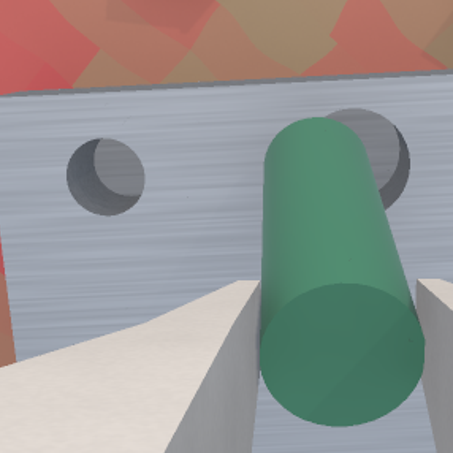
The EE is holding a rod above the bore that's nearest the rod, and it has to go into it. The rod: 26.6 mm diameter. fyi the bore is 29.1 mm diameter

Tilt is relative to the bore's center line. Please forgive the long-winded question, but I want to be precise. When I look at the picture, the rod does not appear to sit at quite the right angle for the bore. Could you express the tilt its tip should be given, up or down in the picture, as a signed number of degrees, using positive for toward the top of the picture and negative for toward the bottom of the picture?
-11°
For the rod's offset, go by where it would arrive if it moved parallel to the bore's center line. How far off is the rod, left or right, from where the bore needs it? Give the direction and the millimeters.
9.6 mm left
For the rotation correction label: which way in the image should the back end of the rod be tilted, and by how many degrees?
Left, 3°
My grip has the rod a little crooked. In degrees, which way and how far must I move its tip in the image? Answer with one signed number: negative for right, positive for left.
-3°
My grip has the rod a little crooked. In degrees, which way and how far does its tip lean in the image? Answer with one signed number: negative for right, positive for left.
3°
